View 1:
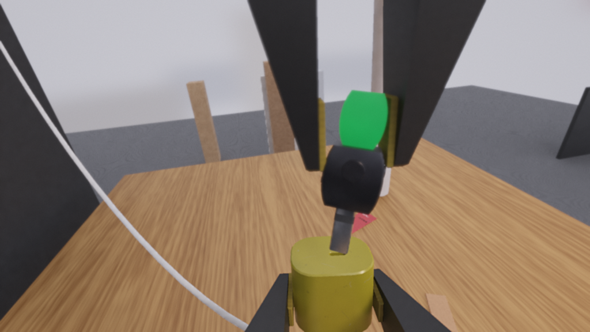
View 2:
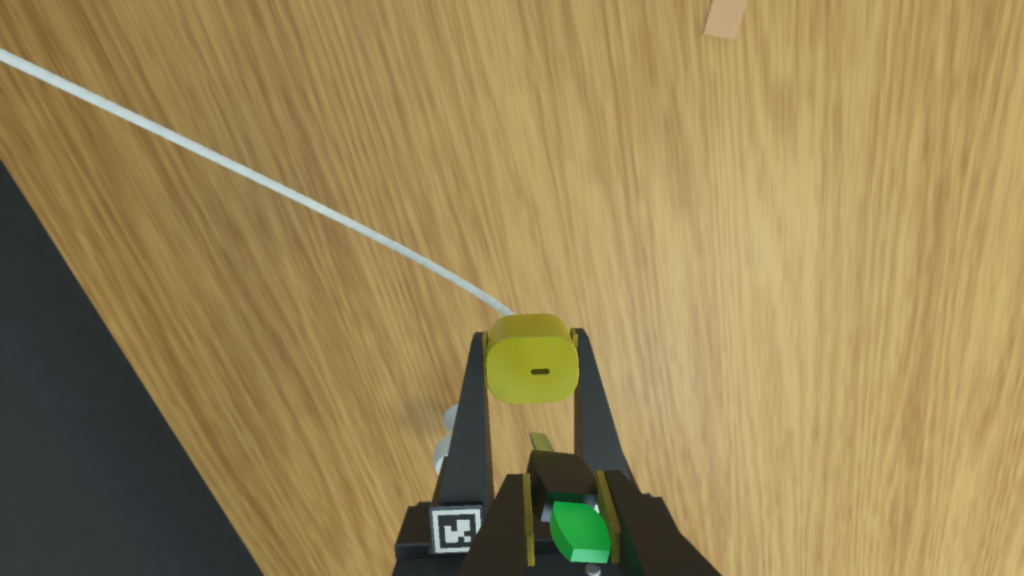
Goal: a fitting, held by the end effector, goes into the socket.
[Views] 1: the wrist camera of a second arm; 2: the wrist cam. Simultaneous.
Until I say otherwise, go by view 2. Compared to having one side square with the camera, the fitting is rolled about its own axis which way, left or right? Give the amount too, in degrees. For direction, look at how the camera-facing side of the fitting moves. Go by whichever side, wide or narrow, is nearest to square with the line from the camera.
Right, 35°
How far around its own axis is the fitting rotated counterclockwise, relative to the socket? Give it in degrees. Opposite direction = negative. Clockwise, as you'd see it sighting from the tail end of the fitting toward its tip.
-15
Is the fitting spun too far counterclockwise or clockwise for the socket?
Clockwise
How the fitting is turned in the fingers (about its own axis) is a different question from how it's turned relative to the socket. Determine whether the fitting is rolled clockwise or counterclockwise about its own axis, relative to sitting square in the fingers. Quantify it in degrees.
Clockwise, 15°
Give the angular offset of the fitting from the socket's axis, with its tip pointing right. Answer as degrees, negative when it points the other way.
-10
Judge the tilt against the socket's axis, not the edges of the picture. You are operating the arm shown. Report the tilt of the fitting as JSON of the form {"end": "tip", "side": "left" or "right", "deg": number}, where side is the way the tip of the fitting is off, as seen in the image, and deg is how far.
{"end": "tip", "side": "left", "deg": 10}
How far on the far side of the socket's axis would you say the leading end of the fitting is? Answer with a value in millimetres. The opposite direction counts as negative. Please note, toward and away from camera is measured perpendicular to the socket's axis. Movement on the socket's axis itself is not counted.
13.7
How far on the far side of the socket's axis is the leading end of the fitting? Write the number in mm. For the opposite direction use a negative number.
13.7
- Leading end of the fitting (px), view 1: [338, 250]
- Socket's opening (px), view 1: [337, 253]
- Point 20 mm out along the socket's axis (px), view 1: [336, 199]
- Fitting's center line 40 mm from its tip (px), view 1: [365, 103]
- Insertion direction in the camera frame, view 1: [0.06, 0.96, 0.28]
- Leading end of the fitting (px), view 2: [537, 435]
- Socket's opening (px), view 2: [539, 371]
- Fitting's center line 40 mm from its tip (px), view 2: [585, 544]
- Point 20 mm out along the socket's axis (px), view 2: [544, 403]
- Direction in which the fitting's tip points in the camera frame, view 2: [-0.17, -0.18, 0.97]
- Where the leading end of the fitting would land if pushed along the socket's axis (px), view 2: [535, 415]
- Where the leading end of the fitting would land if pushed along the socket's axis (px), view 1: [338, 283]
